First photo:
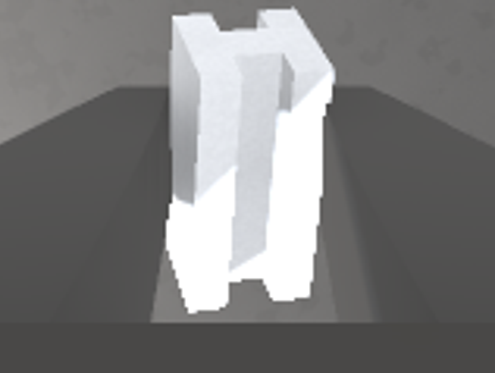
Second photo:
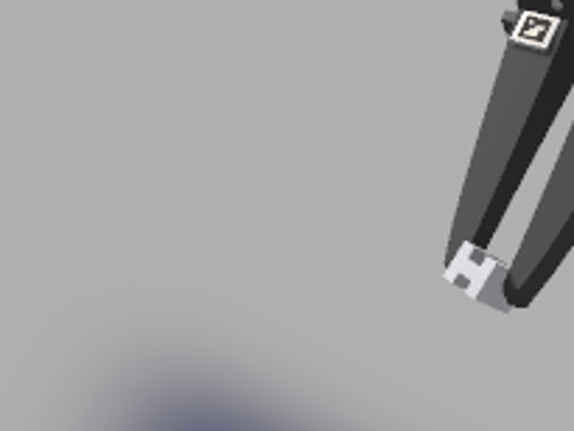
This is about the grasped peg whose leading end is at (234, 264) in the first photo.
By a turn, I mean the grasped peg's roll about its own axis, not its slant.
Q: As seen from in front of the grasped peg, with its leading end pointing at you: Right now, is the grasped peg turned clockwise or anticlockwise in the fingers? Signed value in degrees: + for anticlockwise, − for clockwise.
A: -15

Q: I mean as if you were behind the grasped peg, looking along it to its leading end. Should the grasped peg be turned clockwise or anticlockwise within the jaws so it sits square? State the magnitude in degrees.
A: clockwise, 15°
